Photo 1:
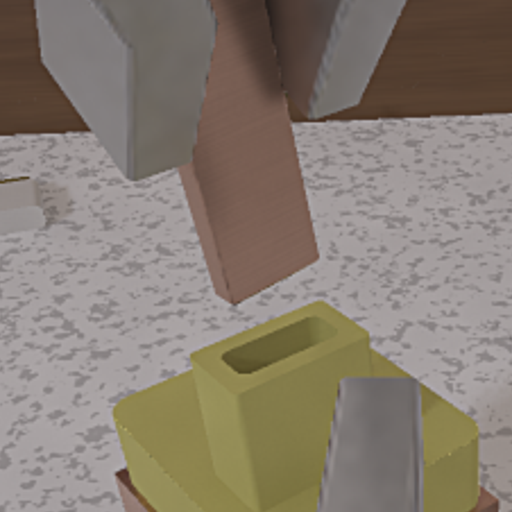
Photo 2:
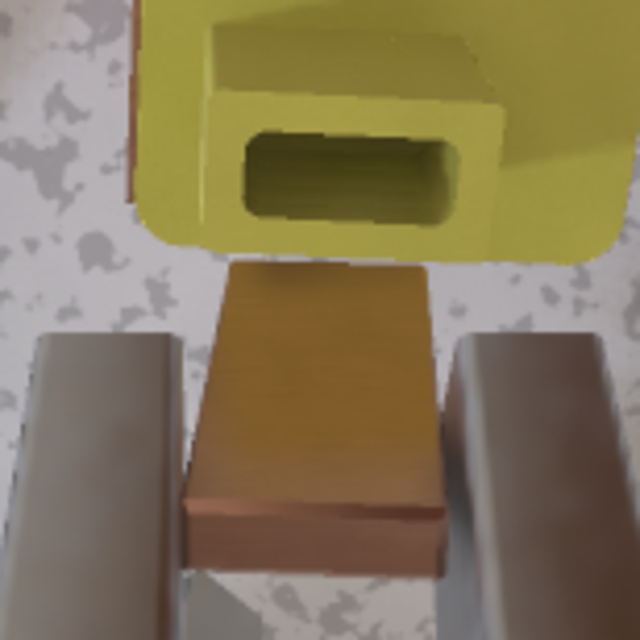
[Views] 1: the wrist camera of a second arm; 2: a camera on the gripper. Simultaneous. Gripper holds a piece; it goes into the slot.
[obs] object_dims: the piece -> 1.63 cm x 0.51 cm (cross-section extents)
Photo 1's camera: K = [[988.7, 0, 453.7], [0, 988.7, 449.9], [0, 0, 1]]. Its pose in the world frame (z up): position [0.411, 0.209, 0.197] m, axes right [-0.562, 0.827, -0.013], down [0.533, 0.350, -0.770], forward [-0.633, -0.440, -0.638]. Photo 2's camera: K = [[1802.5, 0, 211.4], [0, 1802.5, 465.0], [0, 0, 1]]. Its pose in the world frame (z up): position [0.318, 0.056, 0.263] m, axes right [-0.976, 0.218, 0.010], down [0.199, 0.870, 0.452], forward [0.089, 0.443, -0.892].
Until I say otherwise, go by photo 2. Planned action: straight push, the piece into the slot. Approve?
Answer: No. Tilt the piece's back end 5° right and 3° farther from the camera, pivoting on its leading end. Twist it 3° clockwise, as seen from its back end. Shift the piece 4.0 mm right and 3.7 mm closer to the camera. Then slide it straight in.
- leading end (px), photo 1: [269, 279]
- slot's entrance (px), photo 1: [280, 344]
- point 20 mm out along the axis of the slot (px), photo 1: [264, 233]
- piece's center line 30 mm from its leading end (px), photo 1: [218, 81]
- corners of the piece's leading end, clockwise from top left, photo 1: [220, 296], [301, 254], [316, 262], [234, 305]
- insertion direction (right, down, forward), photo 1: [0.01, 0.77, 0.64]
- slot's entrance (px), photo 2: [350, 179]
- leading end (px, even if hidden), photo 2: [327, 288]
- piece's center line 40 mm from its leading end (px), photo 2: [315, 502]
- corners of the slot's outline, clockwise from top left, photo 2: [246, 130], [463, 140], [452, 227], [240, 217]
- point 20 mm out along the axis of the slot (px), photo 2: [370, 257]
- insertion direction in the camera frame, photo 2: [-0.01, -0.45, 0.89]
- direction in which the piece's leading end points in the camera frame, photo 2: [0.08, -0.43, 0.90]
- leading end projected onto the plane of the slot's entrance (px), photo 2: [315, 227]
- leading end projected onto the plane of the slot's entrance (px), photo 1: [281, 362]
